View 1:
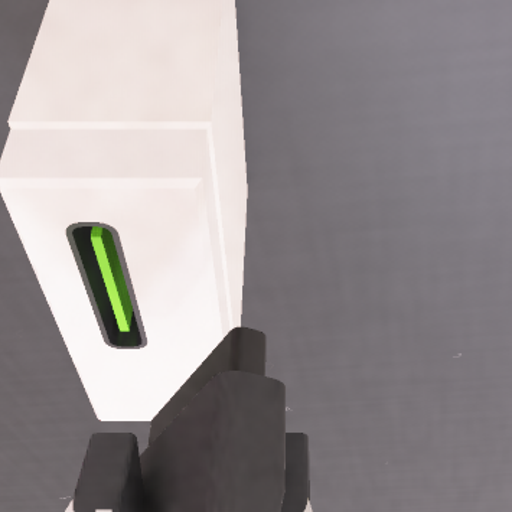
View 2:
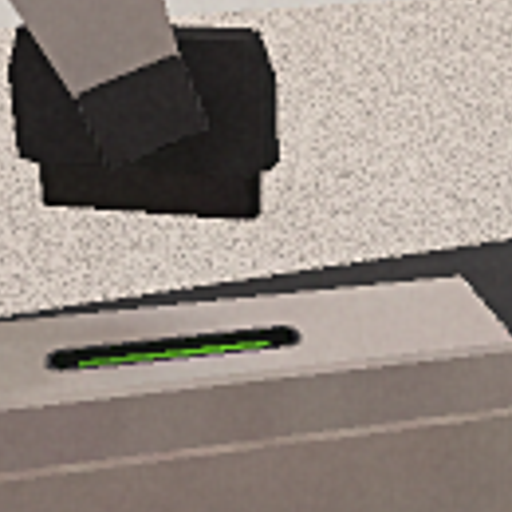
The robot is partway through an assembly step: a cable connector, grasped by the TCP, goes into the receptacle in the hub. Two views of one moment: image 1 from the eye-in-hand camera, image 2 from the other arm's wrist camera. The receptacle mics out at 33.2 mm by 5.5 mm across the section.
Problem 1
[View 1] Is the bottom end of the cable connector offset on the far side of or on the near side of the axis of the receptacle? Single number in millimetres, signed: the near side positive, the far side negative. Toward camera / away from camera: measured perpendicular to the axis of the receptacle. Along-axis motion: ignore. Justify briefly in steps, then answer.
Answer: View 1: leading end at (203, 381), receptacle at (110, 292)
View 2: leading end at (151, 208), receptacle at (175, 348)
Let g be the gap along the axis, d the offset away from view 1's camera, and s the offset to the right in view 1
s ≈ 15.1 mm
In view 1 it looks 10.3 mm out along the axis: 0.85 g + 0.53 d - 0.04 s = 10.3
In view 2 it looks -1.9 mm across the axis (right is positive): 0.99 d + 0.11 s = -1.9
Solving: g = 15.1 mm, d = -3.6 mm
So: 3.6

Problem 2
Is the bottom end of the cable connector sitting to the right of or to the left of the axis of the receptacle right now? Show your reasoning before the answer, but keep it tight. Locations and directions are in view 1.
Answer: Leading end at (203, 381), receptacle at (110, 292)
Gap along the axis ≈ 15.1 mm
Pushed straight in, it lands at (211, 289)
Its miss has a component of 99.5 px right
Scale that way ≈ 6.58 px/mm
Offset = 99.5 / 6.58 = 15.1 mm
So: right

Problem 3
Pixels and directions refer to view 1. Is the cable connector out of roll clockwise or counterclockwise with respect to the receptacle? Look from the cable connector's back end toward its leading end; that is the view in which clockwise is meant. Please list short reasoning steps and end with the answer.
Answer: Across its leading end, its midline runs from (187, 377) to (219, 384)
Matched to the receptacle, that would run from (186, 381) to (221, 381)
So it's rolled about 27° clockwise
So: clockwise

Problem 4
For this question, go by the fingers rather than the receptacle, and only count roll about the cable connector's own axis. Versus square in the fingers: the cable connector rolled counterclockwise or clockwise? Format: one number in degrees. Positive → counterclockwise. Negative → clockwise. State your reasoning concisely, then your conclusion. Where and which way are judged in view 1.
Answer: Across its leading end, its midline runs from (187, 377) to (219, 384)
Square in the fingers, that would run from (186, 381) to (221, 381)
So it's rolled about 27° clockwise
So: -27
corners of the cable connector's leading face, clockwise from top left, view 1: (235, 323), (270, 332), (178, 428), (148, 421)
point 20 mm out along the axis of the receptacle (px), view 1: (88, 416)
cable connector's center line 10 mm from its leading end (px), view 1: (198, 451)
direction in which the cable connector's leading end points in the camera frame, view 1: [0.00, -0.75, 0.67]
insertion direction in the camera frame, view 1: [0.00, -0.75, 0.67]
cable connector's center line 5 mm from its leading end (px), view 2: (149, 174)
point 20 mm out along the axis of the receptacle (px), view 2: (165, 209)
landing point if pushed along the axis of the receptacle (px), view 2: (159, 305)

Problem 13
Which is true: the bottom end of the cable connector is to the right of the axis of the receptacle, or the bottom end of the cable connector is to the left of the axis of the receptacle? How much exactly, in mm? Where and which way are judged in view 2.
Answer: 1.8 mm left

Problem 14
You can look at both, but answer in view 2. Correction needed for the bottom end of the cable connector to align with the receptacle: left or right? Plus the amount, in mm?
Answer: 1.8 mm right
